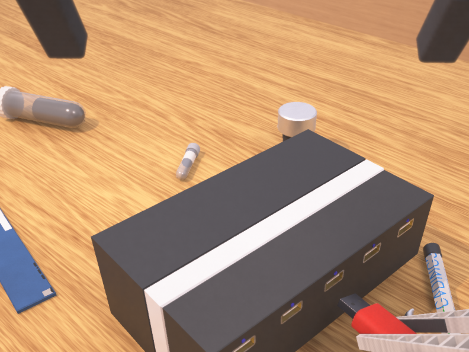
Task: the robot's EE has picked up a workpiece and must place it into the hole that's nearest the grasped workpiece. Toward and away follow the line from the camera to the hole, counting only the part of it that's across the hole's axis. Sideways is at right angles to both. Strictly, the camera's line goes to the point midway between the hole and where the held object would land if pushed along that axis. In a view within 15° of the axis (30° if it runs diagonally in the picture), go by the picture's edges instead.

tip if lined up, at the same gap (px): [350, 292]

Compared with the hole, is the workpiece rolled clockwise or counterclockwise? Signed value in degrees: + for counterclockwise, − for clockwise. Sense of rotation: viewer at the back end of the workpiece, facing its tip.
-17.8

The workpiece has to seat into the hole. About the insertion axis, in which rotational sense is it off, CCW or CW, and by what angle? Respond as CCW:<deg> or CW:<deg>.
CW:17.8
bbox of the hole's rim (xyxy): [325, 271, 343, 290]
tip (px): [346, 299]

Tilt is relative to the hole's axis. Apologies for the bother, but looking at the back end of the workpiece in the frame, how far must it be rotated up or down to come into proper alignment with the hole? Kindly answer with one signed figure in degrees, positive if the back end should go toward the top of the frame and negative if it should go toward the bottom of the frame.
+3.3°
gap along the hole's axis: 11 mm
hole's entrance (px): [334, 280]

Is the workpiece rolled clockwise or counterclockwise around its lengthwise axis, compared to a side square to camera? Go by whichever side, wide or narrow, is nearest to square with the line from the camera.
counterclockwise
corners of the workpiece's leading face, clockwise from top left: [339, 298], [355, 292], [352, 299], [336, 305]
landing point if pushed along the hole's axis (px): [329, 287]
